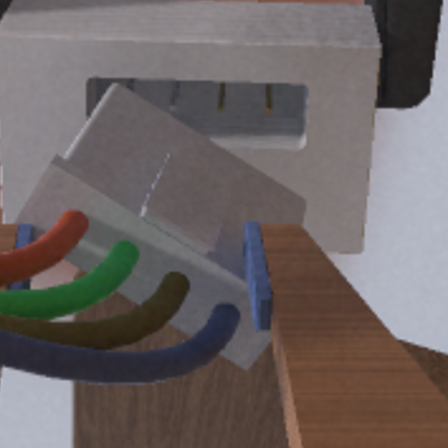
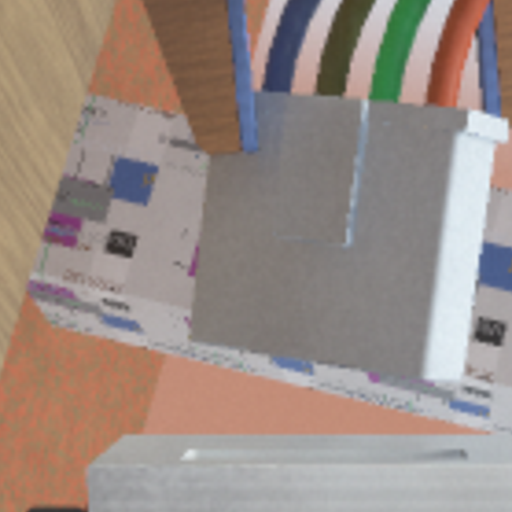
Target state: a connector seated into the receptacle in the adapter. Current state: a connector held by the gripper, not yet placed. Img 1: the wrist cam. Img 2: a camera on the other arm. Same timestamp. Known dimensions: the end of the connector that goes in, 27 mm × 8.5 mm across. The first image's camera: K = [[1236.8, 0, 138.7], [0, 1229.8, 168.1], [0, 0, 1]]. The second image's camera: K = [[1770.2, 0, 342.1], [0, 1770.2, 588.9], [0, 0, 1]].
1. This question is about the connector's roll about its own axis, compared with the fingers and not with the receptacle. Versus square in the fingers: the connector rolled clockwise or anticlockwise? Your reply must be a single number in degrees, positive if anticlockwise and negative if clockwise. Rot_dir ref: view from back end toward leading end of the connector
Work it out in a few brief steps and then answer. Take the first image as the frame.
Across its leading end, its midline runs from (97, 107) to (290, 226)
Square in the fingers, that would run from (84, 156) to (308, 177)
So it's rolled about 30° clockwise
Final answer: -30
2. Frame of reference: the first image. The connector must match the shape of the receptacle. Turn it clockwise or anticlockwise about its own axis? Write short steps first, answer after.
Across its leading end, its midline runs from (97, 107) to (290, 226)
Matched to the receptacle, that would run from (84, 156) to (308, 177)
So it's rolled about 29° clockwise
Final answer: anticlockwise
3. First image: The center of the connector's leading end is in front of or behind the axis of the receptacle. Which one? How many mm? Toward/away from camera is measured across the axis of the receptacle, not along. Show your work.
The first image: leading end at (194, 167), receptacle at (196, 113)
The second image: leading end at (322, 361), receptacle at (325, 453)
Let g be the gap along the axis, d the offset away from the first image's camera, and s the offset to the right in the first image
s ≈ 0.6 mm
In the first image it looks 6.3 mm out along the axis: 0.4 g + 0.92 d = 6.3
In the second image it looks 9.0 mm out along the axis: 0.99 g + 0.11 d + 0.01 s = 9.0
Solving: g = 8.7 mm, d = 3.0 mm
Final answer: behind, 3.0 mm
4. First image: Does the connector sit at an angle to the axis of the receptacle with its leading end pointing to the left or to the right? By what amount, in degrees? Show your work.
Leading end at (194, 167)
20 mm back along its center line: (160, 247)
If it were straight, that would be at (184, 249)
The difference has a component of 24.8 px to the left
At about 9.61 px/mm, that's 24.8 / 9.61 = 2.6 mm
Its back end leans asin(2.6 / 20) = 7° that way, so its leading end points to the right
Final answer: right, 7°
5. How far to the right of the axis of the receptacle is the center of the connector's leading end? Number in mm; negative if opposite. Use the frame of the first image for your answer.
0.6
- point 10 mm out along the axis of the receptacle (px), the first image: (192, 147)
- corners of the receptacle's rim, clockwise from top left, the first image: (85, 76), (309, 84), (305, 149), (87, 141)
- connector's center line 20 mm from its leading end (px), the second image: (348, 153)
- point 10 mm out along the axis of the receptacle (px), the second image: (325, 349)
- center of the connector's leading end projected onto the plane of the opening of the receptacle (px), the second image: (322, 450)
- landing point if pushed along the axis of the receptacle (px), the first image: (197, 137)
